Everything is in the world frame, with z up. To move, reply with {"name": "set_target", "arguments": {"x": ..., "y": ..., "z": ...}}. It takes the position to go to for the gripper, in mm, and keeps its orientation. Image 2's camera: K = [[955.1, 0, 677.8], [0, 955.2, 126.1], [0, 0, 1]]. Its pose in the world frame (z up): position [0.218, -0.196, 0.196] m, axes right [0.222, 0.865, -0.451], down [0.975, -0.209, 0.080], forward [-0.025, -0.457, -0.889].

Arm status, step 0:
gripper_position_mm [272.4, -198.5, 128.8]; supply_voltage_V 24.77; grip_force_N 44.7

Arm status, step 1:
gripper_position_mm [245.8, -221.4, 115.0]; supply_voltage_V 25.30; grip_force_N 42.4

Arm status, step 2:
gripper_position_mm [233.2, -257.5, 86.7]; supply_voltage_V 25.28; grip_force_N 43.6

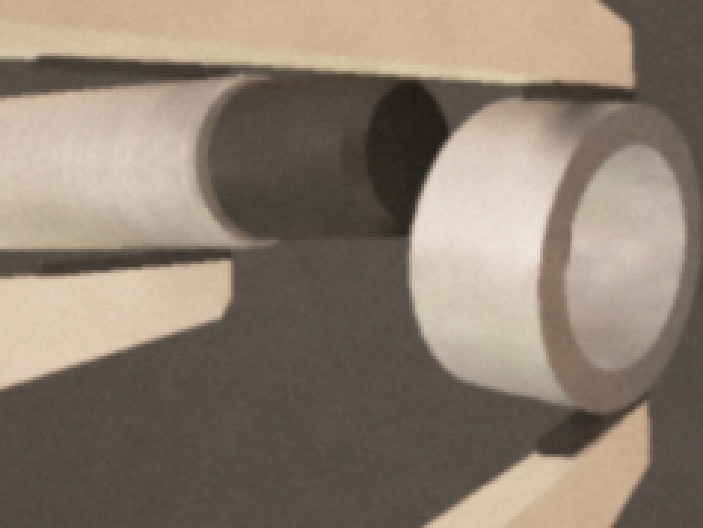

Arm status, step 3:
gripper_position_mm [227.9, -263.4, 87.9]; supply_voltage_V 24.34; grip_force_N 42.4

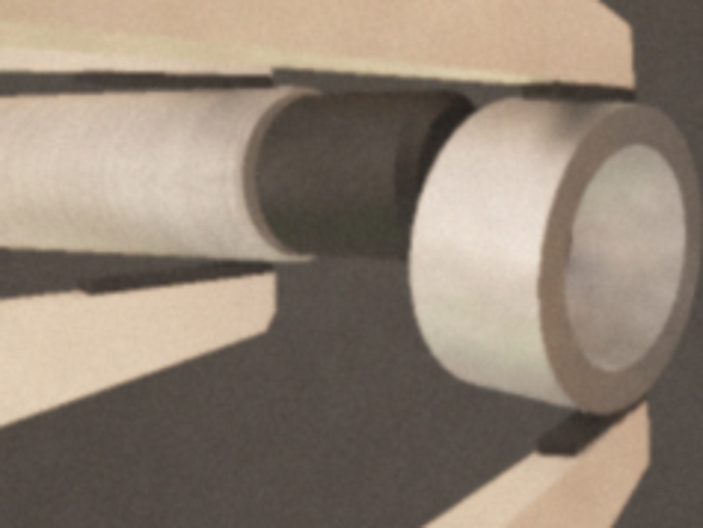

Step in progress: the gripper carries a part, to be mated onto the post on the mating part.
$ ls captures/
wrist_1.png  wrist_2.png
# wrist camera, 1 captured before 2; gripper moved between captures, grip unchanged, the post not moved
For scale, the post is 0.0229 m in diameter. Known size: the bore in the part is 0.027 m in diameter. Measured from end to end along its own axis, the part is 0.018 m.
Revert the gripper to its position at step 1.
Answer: {"name": "set_target", "arguments": {"x": 245.8, "y": -221.4, "z": 115.0}}
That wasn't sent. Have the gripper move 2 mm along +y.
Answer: {"name": "set_target", "arguments": {"x": 227.9, "y": -261.4, "z": 87.9}}
